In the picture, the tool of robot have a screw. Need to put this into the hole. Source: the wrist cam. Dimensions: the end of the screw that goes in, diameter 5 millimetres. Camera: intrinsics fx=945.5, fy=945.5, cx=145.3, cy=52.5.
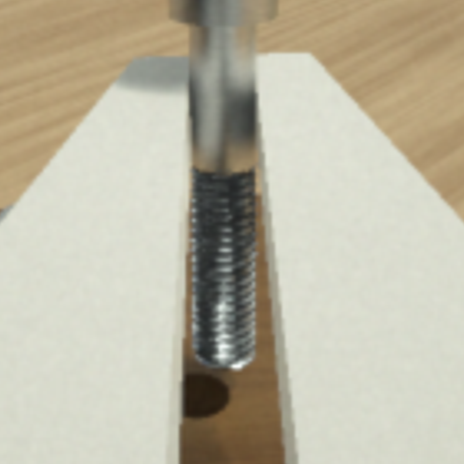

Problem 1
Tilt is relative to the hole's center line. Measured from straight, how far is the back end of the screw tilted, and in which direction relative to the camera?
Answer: 6°, away from the camera
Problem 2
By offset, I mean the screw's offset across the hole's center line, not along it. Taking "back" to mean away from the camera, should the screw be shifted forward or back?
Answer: forward
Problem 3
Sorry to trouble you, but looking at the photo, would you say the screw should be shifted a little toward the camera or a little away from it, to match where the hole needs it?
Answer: toward
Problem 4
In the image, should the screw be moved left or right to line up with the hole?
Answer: Left
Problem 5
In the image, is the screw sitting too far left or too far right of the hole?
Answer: Right
